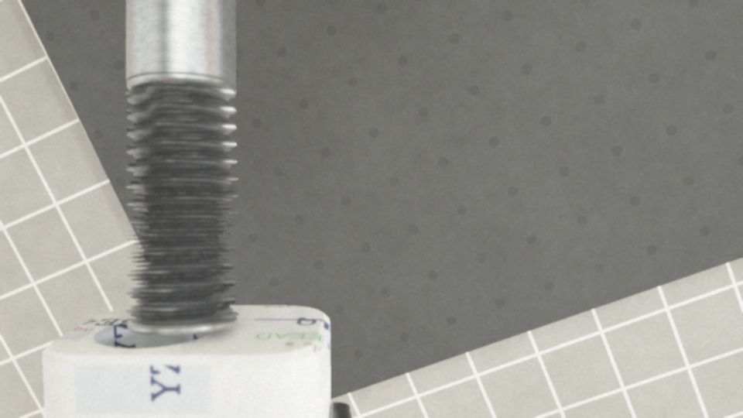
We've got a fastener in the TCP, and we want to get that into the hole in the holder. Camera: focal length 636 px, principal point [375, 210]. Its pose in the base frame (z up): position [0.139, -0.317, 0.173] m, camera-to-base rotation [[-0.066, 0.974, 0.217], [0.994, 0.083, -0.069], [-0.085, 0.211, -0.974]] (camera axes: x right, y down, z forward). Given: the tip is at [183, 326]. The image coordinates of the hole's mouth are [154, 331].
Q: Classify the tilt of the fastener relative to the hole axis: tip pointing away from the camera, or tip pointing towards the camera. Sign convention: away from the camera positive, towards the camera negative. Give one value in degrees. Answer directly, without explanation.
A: -7

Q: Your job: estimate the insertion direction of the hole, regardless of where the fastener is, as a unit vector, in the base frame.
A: [0.99, 0.08, 0.12]

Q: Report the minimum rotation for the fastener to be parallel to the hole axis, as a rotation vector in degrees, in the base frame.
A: [0, 7, -1]

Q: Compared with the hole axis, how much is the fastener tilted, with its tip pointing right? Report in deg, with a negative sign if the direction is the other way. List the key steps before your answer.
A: Tip at [183, 326]
30 mm back along its center line: [182, 122]
If it were straight, that would be at [178, 119]
The difference has a component of 5.0 px right
At about 7.22 px/mm, that's 5.0 / 7.22 = 0.7 mm
Its back end leans asin(0.7 / 30) = 1° that way, so its tip points left
=> -1

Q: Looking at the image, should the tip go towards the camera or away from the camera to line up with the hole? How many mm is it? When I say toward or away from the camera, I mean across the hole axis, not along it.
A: 2.2 mm away

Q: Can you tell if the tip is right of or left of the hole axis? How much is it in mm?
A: 4.1 mm right

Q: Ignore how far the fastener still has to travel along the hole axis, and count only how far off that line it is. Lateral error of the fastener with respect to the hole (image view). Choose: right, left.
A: Right

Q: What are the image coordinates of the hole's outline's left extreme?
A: [93, 336]

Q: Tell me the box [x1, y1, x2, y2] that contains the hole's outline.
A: [93, 317, 212, 348]

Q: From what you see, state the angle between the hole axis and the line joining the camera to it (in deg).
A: 75

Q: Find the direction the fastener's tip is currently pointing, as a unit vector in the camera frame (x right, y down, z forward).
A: [0.01, 1.00, -0.03]

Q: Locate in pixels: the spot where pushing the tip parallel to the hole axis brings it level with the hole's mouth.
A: [184, 333]

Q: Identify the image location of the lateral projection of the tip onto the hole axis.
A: [154, 325]

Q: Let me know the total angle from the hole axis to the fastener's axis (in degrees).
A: 7
